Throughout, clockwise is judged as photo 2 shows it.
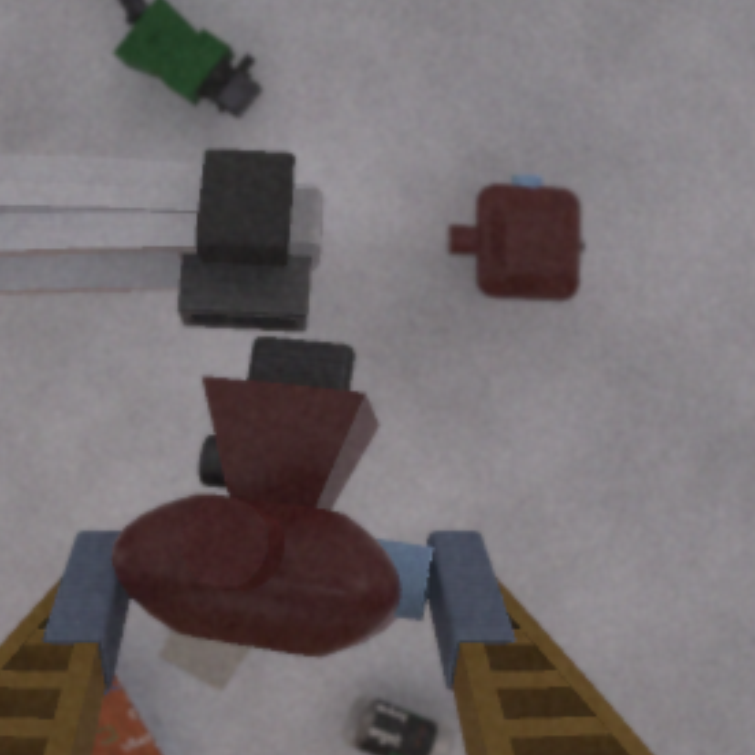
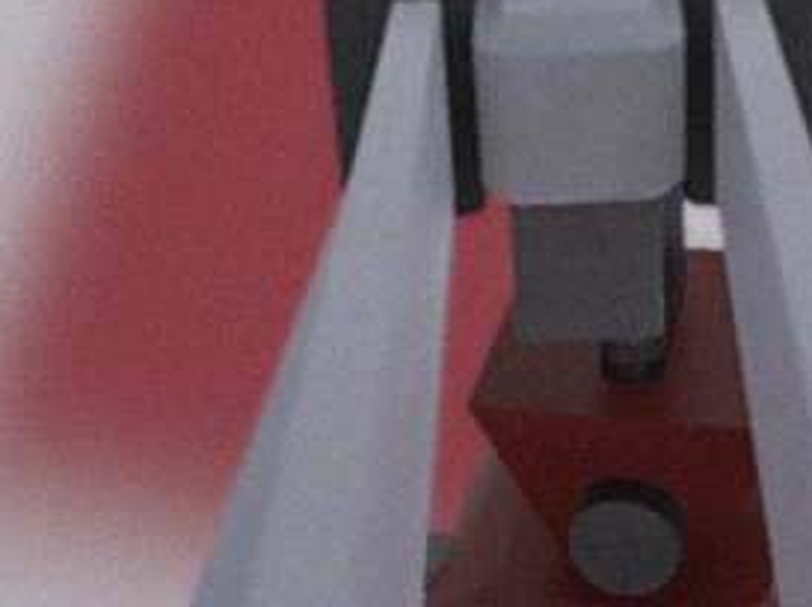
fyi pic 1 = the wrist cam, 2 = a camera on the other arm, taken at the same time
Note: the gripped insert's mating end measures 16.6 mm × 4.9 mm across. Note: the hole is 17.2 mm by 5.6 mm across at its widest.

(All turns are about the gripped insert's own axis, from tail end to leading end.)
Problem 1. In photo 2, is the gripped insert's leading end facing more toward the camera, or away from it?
Toward
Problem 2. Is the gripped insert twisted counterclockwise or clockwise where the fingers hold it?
Clockwise
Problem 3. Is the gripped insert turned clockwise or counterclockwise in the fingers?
Clockwise
